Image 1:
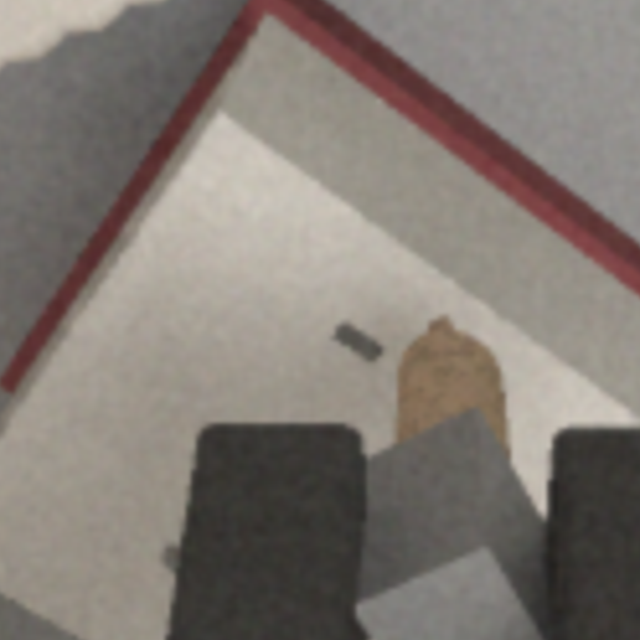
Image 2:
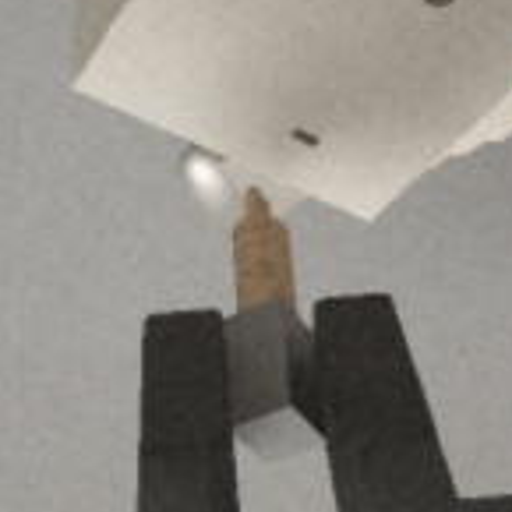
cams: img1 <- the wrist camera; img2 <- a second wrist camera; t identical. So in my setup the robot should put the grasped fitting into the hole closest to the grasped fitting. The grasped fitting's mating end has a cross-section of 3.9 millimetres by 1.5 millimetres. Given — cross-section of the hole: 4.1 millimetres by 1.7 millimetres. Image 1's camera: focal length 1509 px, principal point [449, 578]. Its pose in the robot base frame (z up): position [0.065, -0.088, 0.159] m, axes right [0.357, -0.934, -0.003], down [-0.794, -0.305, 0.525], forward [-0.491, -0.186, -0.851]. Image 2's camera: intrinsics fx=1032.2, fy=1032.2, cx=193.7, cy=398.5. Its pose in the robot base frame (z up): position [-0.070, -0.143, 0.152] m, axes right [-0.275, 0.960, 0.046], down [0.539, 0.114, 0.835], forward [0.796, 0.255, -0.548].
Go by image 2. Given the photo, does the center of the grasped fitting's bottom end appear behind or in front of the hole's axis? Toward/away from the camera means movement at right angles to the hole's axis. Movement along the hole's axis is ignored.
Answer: Behind

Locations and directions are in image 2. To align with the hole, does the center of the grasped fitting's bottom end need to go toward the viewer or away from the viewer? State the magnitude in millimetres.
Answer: 2.6 mm toward

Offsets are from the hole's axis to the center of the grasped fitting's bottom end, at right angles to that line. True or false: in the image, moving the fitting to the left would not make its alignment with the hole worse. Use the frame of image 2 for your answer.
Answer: False

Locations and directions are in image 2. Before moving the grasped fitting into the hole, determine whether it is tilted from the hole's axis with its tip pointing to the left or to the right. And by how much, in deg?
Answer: 0.7° right

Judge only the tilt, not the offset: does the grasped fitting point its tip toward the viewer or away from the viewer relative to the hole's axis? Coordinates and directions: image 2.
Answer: Away

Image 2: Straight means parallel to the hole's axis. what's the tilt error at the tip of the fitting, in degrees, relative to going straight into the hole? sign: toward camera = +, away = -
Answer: -1.6°

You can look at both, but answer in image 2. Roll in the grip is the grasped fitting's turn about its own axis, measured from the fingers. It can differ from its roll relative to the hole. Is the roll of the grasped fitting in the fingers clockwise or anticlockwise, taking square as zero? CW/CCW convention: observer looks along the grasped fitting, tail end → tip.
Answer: Anticlockwise

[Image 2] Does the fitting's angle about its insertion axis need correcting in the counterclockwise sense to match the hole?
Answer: Yes.

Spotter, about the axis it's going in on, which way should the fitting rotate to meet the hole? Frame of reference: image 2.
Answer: Counterclockwise
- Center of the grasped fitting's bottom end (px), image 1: [449, 339]
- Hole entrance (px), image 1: [358, 342]
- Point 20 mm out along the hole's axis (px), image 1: [342, 457]
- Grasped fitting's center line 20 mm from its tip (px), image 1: [453, 469]
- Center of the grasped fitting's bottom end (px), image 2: [256, 195]
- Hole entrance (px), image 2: [305, 138]
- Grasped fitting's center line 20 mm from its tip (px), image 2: [267, 310]
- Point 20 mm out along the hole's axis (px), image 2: [322, 249]
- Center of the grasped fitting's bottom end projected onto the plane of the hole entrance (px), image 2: [253, 160]
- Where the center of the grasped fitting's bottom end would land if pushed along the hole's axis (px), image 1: [449, 305]
